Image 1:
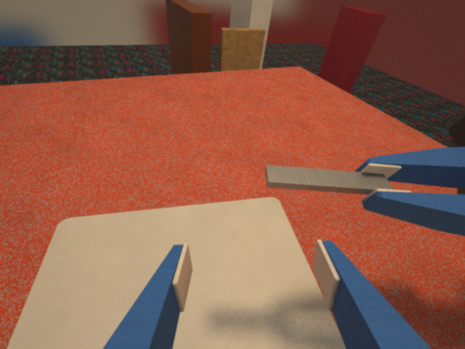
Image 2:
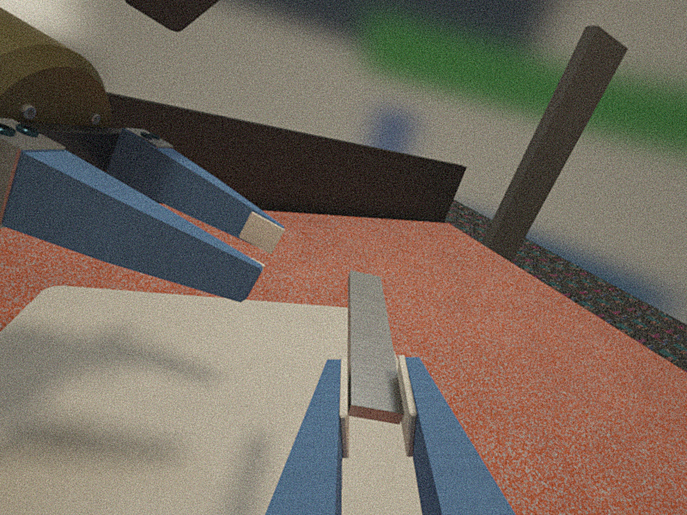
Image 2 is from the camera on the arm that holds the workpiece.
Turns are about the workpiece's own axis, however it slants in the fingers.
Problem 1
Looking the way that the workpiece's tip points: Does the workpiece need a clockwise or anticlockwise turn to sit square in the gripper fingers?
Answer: Anticlockwise

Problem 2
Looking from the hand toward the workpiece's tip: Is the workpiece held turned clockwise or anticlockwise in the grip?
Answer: Clockwise

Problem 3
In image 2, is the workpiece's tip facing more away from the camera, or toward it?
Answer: Away

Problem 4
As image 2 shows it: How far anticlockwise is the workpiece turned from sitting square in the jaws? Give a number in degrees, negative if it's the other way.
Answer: -16

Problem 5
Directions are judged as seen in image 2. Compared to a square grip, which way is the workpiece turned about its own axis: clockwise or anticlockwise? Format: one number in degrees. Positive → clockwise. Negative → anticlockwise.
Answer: 16
